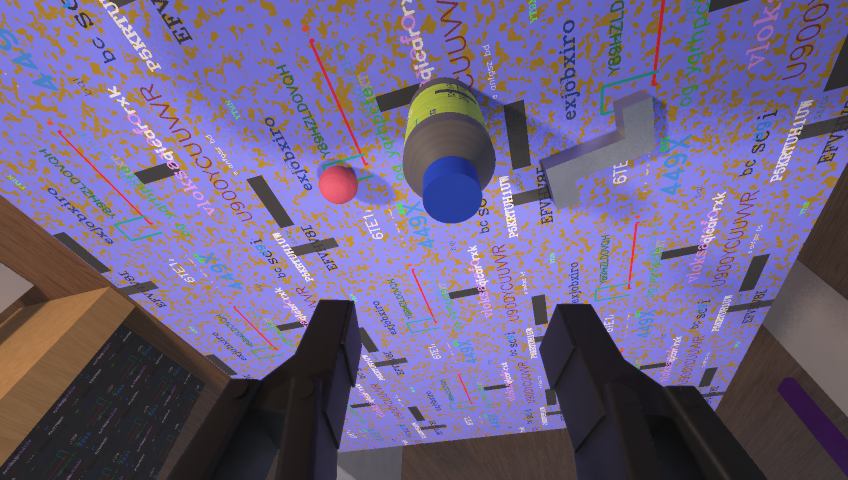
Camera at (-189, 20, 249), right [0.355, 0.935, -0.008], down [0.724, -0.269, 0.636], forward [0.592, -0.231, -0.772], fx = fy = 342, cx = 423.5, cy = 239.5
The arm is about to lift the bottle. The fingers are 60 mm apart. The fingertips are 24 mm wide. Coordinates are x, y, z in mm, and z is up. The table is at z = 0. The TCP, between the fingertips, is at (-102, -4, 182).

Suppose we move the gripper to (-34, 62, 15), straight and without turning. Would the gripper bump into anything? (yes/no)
yes
